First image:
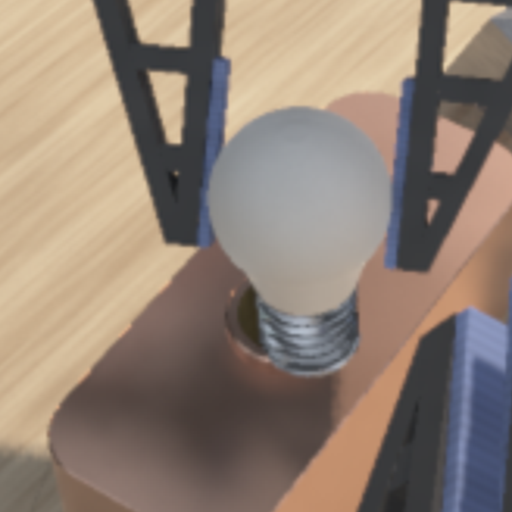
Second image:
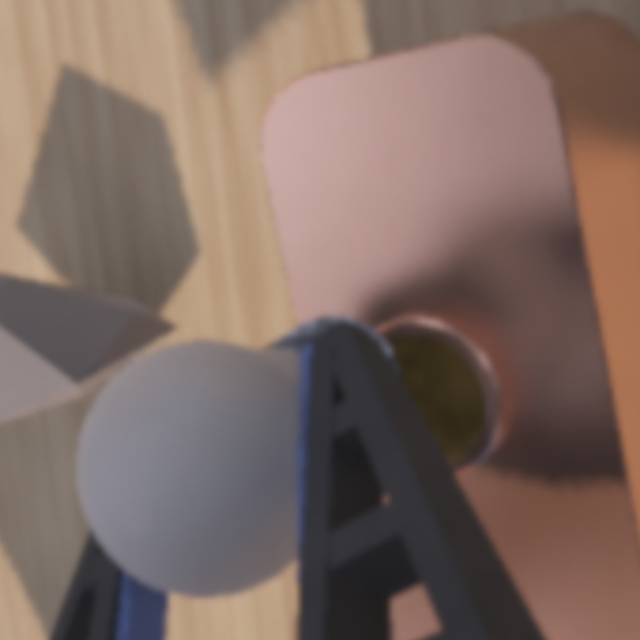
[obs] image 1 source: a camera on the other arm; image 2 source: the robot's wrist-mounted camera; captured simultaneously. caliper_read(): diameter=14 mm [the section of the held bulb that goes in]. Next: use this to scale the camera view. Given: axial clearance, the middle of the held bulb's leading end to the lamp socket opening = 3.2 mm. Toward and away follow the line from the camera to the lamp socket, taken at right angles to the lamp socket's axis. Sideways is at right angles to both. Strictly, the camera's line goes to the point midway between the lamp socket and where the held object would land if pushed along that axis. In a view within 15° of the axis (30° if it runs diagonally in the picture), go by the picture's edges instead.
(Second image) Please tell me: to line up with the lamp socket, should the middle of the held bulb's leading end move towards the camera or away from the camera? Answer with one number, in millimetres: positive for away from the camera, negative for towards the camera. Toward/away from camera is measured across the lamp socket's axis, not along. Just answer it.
-4.4
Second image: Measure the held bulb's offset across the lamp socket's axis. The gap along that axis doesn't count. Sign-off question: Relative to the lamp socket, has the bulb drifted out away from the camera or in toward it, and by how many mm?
Out away from the camera, 4.4 mm
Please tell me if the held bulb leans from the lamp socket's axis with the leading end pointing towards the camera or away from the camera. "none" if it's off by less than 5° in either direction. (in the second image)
none
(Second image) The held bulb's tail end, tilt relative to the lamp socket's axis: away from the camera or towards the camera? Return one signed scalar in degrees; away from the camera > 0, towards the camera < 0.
-2
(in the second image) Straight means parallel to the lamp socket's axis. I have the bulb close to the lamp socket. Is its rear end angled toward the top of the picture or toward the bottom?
Bottom
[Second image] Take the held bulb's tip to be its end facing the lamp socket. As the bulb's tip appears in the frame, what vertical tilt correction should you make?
Tip tilted down
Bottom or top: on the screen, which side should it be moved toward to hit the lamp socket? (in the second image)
bottom
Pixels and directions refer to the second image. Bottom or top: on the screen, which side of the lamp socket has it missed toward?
top
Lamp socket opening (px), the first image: (288, 311)
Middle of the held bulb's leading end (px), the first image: (310, 340)
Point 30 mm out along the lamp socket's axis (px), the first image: (281, 173)
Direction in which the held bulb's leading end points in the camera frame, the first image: [0.01, 0.69, 0.72]
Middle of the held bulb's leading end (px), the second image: (343, 372)
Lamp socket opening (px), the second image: (422, 399)
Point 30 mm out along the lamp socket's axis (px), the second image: (277, 498)
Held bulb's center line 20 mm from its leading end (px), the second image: (253, 434)
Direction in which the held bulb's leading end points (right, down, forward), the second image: [0.55, -0.27, 0.79]
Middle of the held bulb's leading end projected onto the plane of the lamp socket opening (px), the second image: (357, 364)
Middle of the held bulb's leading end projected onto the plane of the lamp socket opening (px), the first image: (311, 353)
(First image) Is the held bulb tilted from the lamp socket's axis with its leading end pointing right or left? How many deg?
1° right
